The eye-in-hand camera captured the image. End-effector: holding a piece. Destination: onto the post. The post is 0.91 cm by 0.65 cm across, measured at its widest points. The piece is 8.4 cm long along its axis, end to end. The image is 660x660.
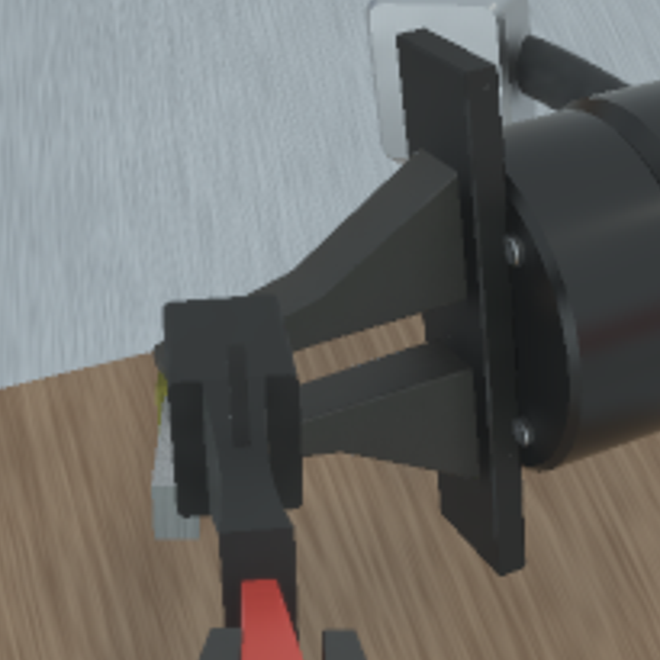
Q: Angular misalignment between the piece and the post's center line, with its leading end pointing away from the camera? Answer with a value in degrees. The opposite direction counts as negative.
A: +4
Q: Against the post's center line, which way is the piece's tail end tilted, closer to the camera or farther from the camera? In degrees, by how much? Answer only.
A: closer, 4°
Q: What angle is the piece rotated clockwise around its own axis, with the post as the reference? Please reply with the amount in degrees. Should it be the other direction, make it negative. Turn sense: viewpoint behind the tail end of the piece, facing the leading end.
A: -2
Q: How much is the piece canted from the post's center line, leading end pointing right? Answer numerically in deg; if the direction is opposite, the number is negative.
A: -5
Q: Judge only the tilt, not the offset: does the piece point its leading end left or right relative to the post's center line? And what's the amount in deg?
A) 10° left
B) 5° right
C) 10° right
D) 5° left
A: D
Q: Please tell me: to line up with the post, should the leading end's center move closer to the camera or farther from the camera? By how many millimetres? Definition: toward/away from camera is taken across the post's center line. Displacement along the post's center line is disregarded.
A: farther, 30.1 mm
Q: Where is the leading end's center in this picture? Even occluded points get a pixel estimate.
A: (223, 359)
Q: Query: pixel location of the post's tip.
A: (175, 512)
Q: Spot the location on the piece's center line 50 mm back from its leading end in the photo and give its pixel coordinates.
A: (253, 563)
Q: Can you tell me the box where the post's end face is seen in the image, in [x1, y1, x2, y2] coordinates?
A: [151, 485, 199, 539]
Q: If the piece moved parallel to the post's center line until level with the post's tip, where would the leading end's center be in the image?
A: (226, 325)
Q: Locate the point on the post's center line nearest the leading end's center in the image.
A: (171, 552)
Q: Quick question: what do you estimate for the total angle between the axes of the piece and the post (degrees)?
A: 6°
